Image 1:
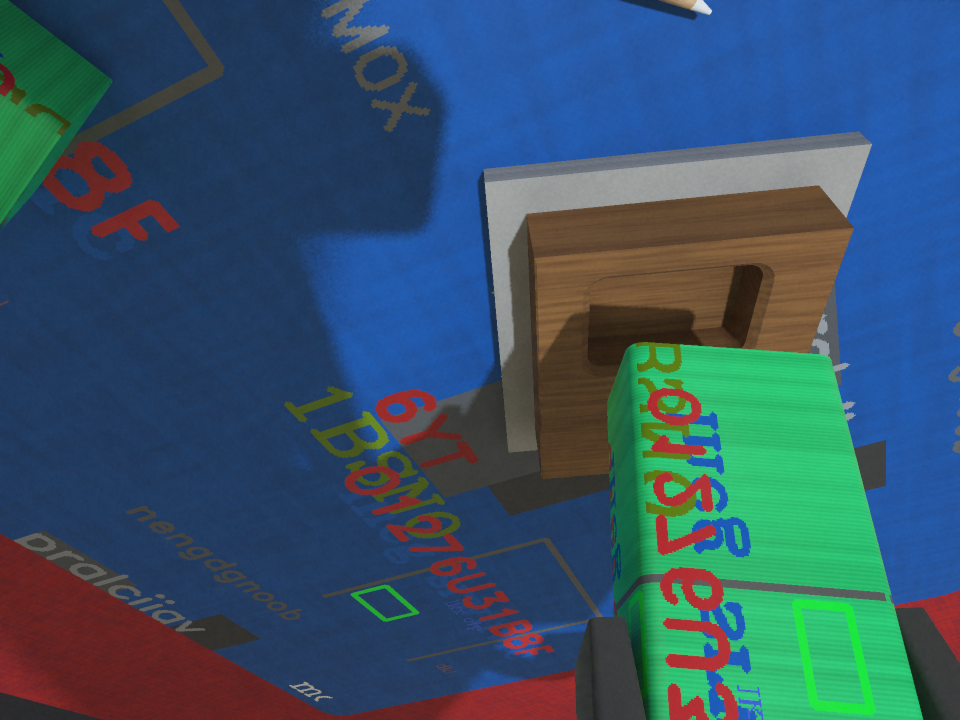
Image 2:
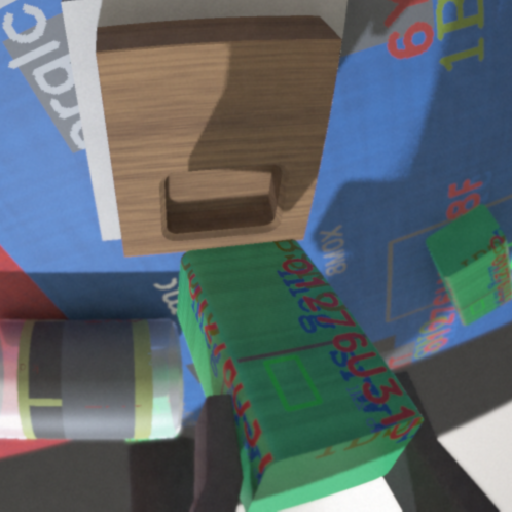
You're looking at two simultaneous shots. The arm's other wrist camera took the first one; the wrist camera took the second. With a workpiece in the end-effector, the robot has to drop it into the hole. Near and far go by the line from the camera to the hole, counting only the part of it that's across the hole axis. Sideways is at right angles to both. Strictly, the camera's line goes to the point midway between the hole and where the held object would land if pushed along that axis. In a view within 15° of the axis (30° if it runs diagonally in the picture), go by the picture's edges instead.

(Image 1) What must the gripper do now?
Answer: Swing the workpiece's tail end 12° right and 9° closer to the camera, pivoting on its leading end. Twist it 6° counterclockwise, as seen from its tail end. Shift the workpiece 0.0024 m left and 0.0059 m farther from the camera. Then guide it straight in.

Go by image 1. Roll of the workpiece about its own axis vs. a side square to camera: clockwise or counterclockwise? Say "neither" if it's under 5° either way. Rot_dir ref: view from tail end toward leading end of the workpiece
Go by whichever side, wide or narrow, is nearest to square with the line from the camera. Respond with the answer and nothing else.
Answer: clockwise
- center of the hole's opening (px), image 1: (672, 323)
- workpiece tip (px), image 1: (710, 385)
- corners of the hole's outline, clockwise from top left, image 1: (591, 284), (769, 268), (744, 358), (588, 372)
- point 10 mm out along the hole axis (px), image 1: (685, 355)
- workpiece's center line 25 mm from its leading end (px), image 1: (728, 516)
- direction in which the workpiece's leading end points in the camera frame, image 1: [0.08, -0.84, 0.54]
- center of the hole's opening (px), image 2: (224, 204)
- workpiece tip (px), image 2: (238, 280)
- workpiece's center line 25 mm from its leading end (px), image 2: (270, 342)
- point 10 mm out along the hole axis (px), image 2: (230, 227)
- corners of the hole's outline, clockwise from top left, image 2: (164, 177), (285, 167), (275, 228), (167, 238)
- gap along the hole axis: 0.0245 m
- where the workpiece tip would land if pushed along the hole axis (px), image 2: (223, 219)
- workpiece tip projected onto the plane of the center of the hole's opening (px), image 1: (676, 301)

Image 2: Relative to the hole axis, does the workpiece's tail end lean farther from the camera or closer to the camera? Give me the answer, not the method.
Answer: closer

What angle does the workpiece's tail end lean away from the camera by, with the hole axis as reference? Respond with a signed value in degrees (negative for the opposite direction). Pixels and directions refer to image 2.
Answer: -11
